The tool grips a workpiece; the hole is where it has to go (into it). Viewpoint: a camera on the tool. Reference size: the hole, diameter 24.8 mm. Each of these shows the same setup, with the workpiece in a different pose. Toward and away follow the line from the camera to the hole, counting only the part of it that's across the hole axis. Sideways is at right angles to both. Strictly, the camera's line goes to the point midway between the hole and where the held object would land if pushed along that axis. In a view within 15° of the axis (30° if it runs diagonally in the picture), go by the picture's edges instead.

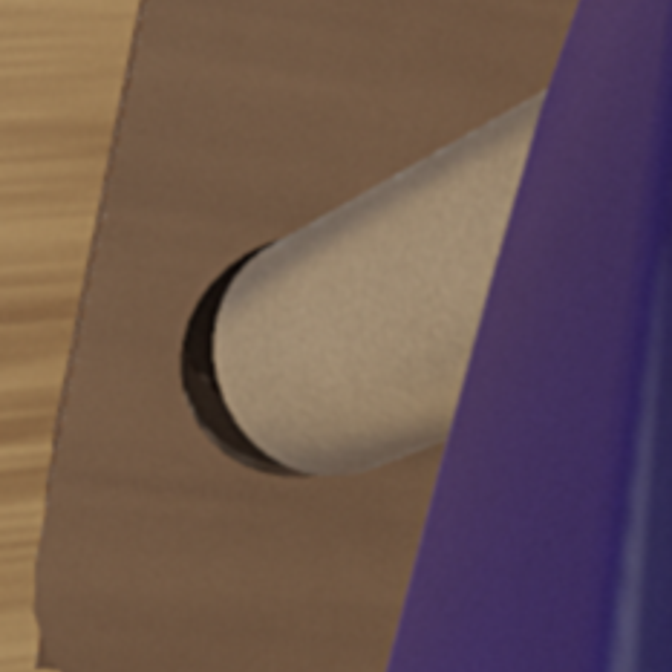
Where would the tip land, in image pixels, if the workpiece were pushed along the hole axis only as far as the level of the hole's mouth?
(312, 337)

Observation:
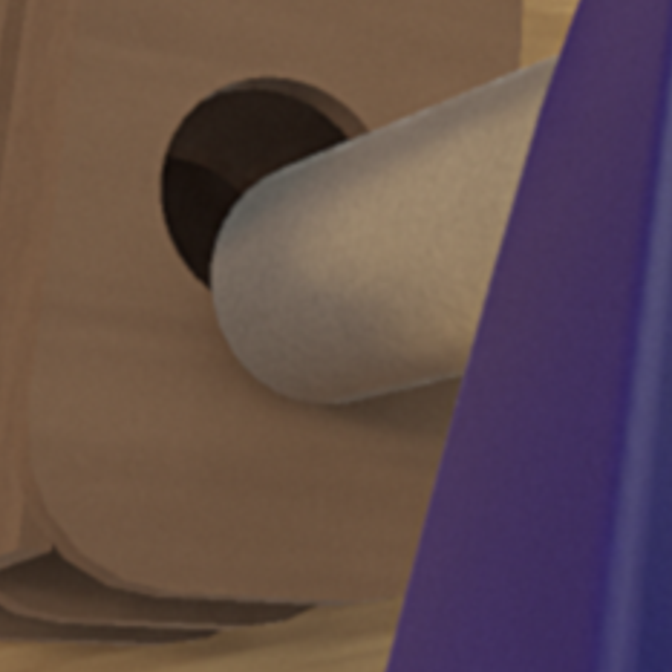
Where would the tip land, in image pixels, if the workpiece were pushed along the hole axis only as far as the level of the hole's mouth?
(307, 289)

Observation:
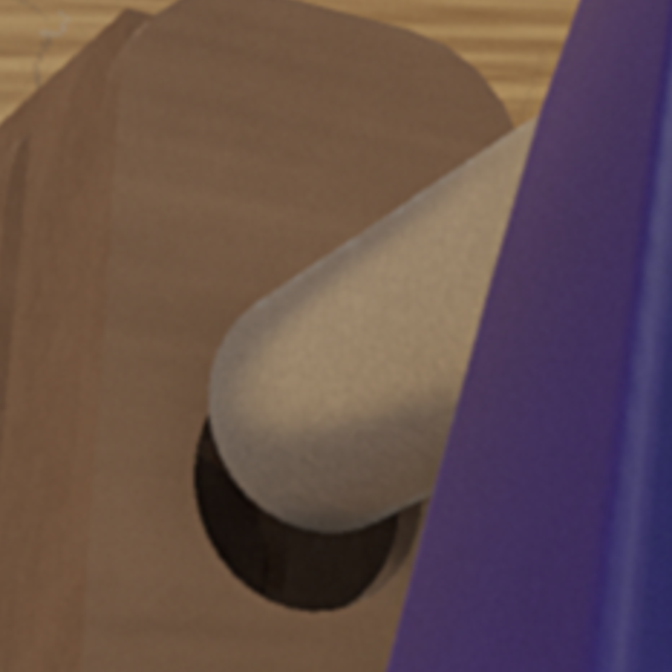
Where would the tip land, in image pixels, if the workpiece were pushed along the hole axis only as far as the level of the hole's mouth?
(288, 427)

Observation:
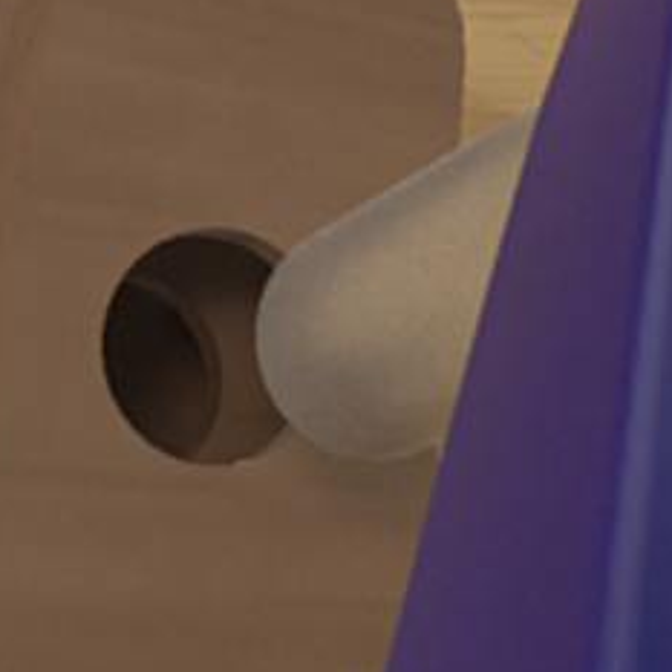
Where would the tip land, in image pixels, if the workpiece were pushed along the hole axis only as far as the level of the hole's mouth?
(281, 370)

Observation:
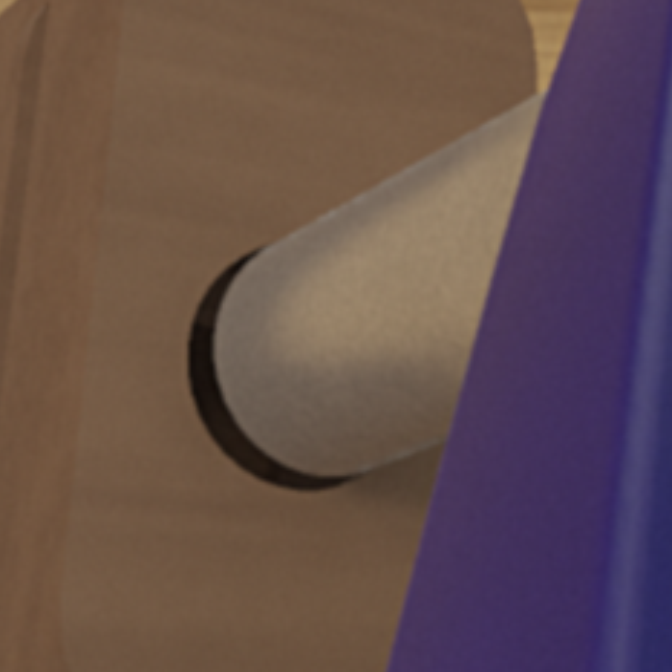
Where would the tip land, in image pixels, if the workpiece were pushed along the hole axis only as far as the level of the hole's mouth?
(306, 363)

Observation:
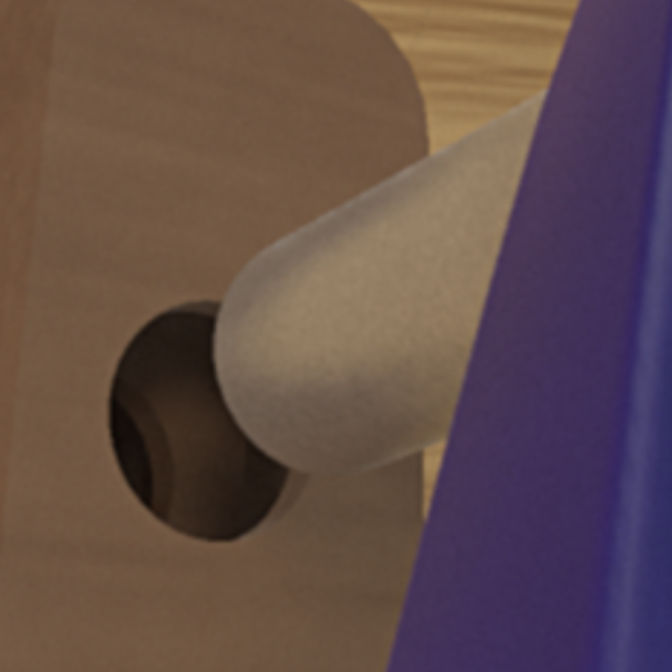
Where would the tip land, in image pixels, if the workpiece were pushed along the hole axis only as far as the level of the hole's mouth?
(213, 399)

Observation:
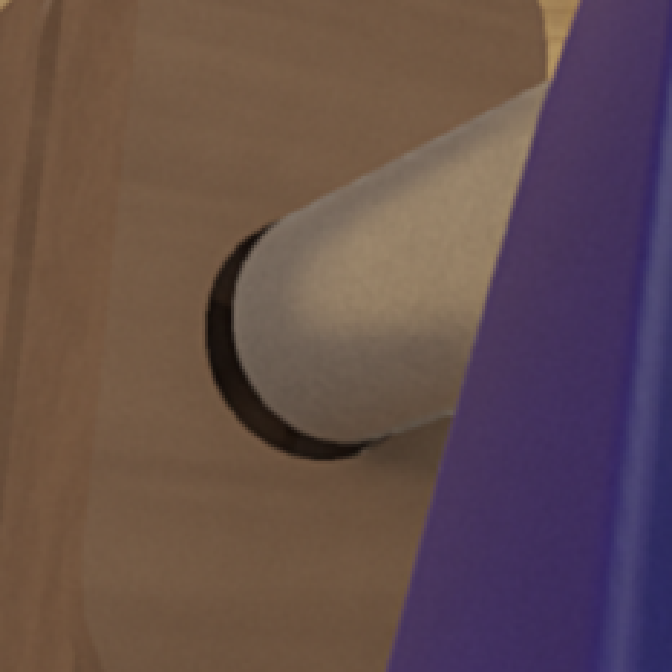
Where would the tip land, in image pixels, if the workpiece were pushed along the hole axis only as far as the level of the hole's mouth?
(322, 331)

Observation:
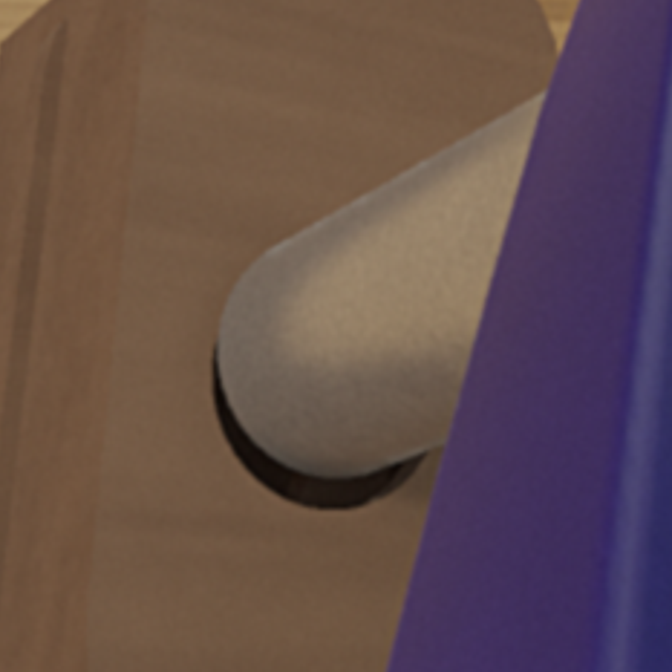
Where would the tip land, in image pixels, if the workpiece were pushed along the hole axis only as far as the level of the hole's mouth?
(322, 359)
